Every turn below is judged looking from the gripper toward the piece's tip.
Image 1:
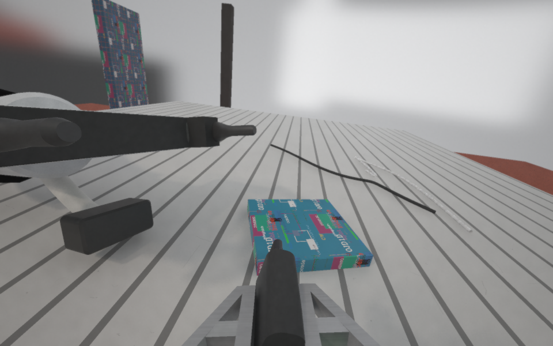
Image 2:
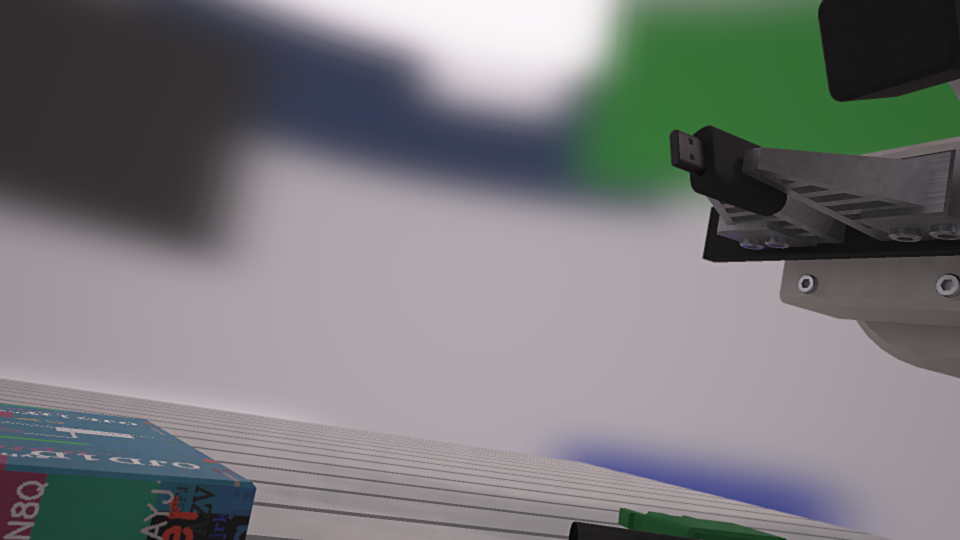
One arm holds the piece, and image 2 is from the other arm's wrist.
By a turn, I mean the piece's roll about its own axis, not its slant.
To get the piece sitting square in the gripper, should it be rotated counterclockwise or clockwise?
Counterclockwise
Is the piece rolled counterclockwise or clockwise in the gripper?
Clockwise
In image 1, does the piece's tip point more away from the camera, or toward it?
Away
